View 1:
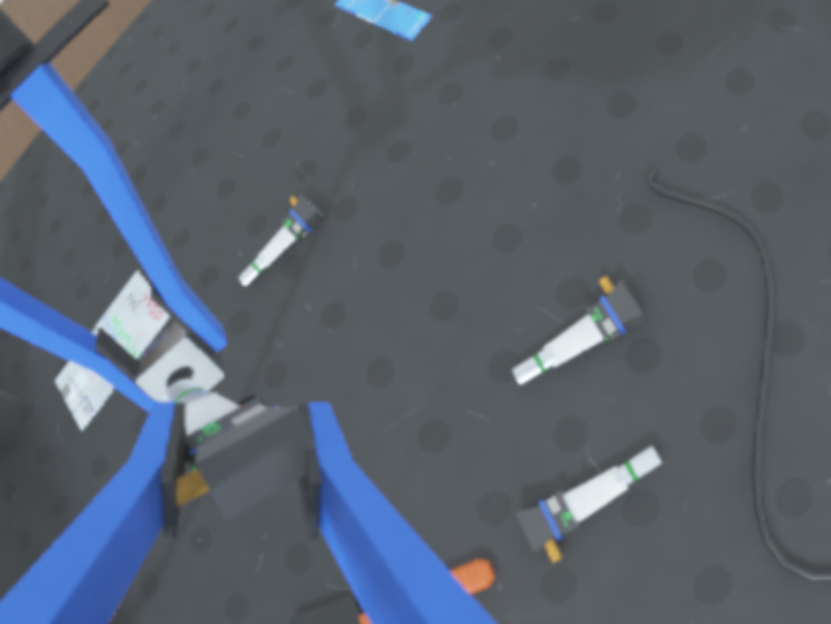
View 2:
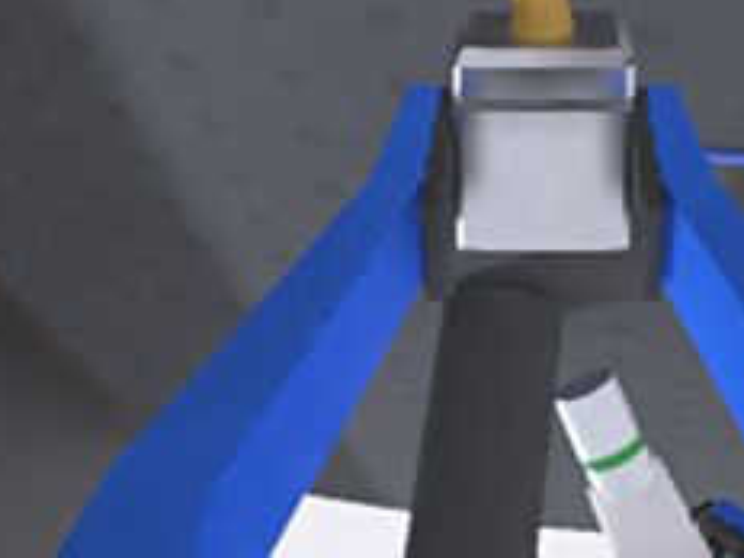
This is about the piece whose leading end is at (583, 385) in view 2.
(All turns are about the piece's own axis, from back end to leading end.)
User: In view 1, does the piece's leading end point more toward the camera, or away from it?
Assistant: Away
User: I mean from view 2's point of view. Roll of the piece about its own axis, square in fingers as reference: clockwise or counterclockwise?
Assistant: Clockwise
